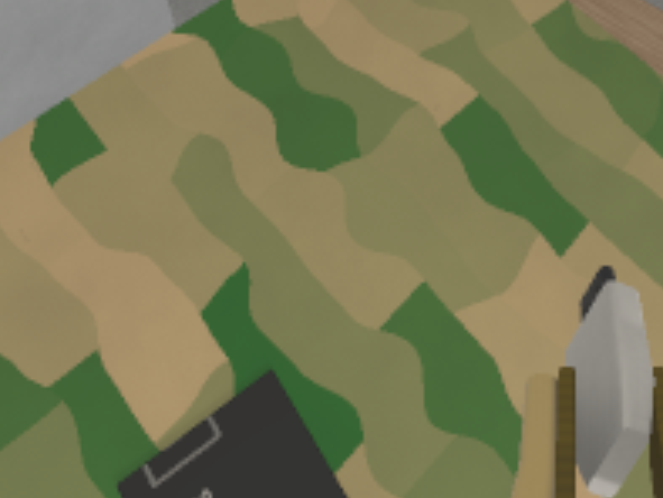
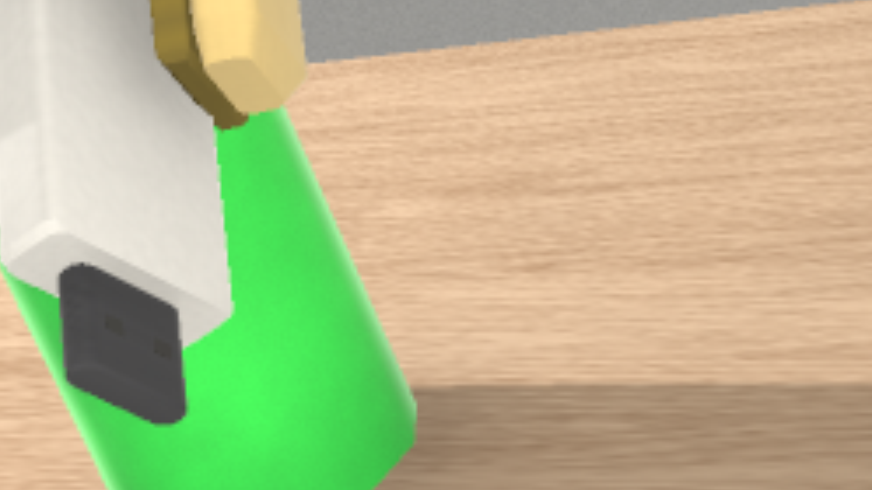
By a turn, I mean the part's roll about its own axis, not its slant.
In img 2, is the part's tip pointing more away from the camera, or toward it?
toward
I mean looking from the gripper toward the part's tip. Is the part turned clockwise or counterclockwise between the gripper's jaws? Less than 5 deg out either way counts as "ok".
clockwise
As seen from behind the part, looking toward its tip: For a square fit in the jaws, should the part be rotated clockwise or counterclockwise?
counterclockwise
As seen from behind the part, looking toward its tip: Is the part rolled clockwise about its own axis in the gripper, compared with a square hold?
yes
